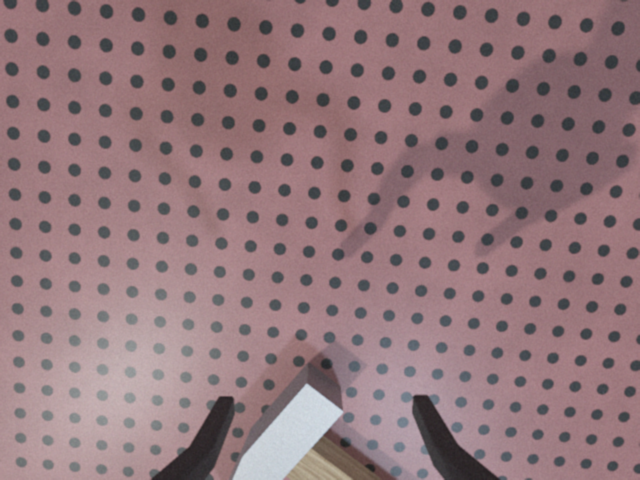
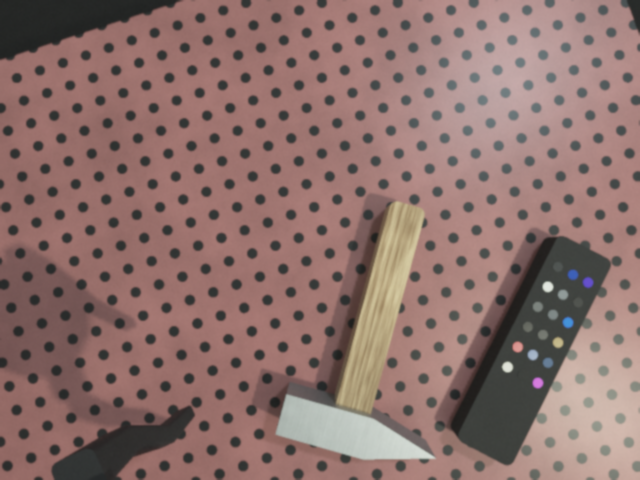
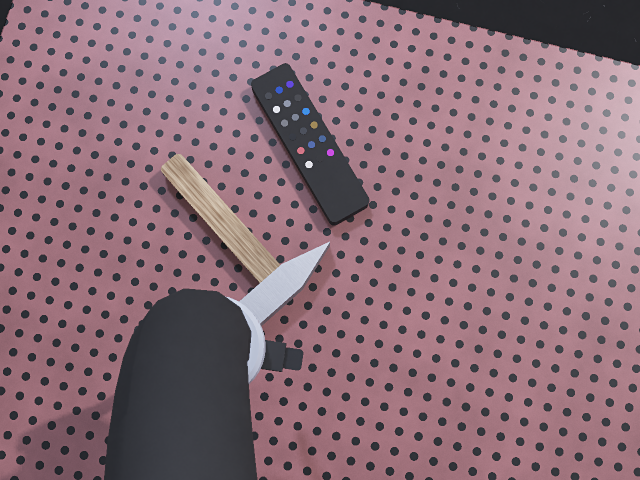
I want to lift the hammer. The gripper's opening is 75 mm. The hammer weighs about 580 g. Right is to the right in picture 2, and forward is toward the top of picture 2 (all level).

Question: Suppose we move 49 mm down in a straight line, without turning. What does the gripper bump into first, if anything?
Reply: Nothing
